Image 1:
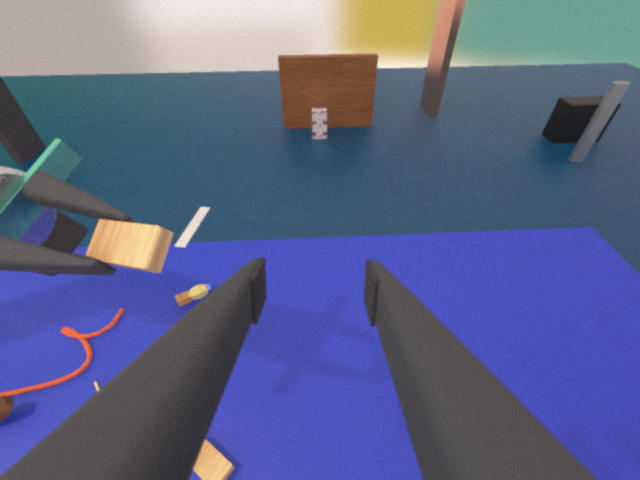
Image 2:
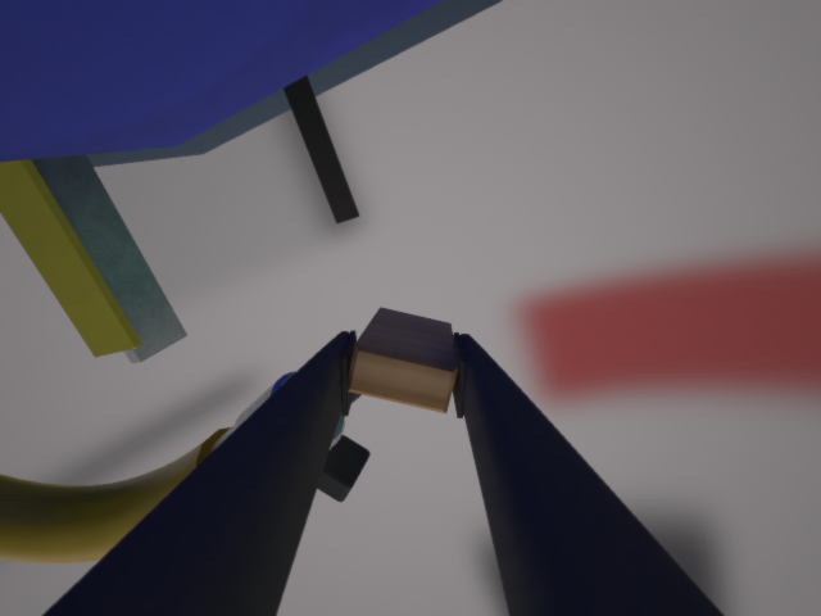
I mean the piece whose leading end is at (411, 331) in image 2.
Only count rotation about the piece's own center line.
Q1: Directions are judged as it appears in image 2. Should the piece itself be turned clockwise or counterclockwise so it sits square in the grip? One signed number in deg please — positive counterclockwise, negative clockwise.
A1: 11
